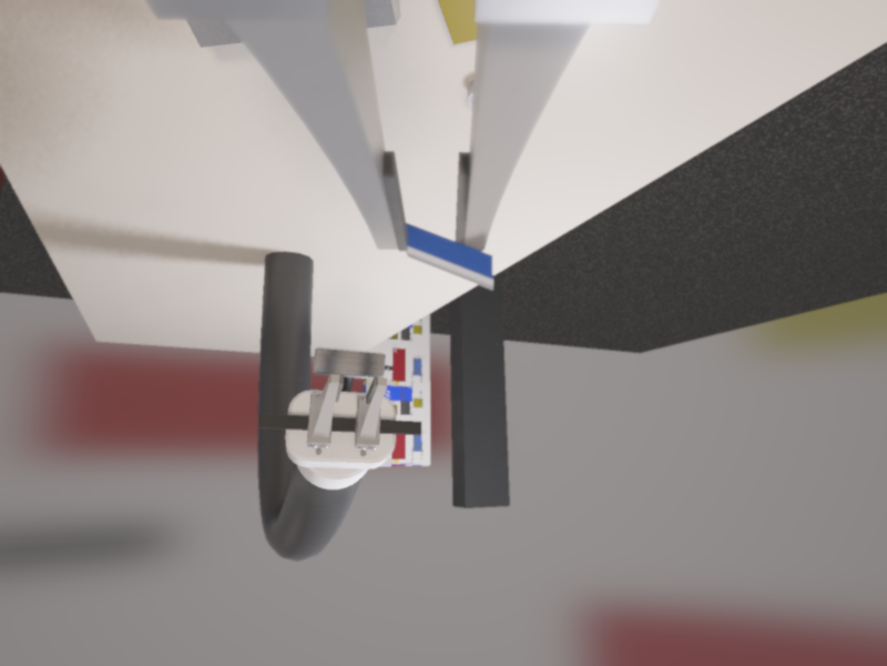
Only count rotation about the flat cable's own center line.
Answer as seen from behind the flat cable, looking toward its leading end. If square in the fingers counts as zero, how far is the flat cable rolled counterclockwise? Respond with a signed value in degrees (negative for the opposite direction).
-23

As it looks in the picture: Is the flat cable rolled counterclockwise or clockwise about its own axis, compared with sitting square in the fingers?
Clockwise

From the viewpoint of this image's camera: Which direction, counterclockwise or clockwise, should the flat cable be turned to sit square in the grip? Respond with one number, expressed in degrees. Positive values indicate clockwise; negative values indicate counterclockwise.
-23
